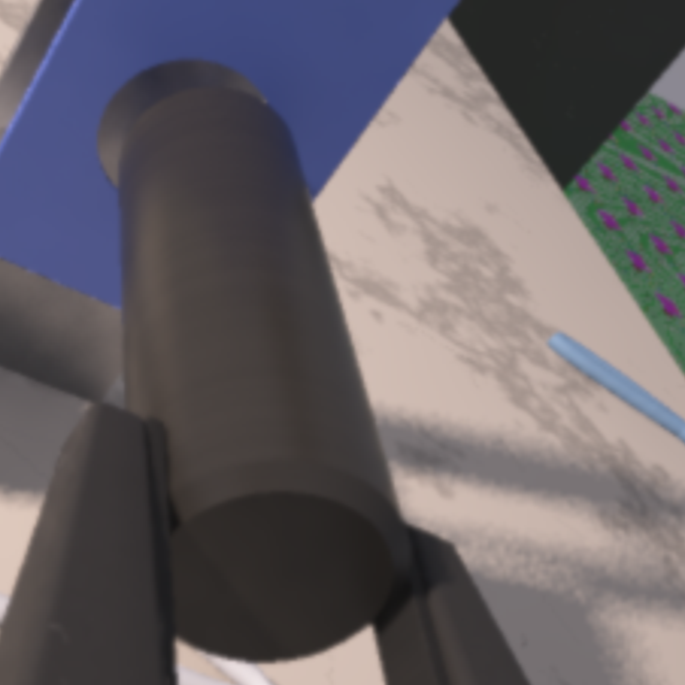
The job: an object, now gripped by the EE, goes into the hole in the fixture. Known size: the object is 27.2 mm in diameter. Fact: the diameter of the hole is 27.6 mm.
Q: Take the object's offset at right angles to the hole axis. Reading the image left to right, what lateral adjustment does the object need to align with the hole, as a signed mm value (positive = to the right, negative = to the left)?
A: -2.8 mm
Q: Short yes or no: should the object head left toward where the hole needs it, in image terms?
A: Yes
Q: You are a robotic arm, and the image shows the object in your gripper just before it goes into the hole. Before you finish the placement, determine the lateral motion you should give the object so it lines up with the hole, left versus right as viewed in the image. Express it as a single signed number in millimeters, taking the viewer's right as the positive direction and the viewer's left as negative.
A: -2.8 mm
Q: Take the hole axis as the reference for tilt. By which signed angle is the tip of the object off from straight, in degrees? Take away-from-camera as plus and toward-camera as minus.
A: +2°
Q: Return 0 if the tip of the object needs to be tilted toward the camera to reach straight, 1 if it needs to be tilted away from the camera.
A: 0
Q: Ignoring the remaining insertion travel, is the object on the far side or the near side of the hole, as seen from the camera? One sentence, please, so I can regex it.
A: It is on the far side.
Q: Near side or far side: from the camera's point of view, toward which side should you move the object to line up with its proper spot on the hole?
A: Near side
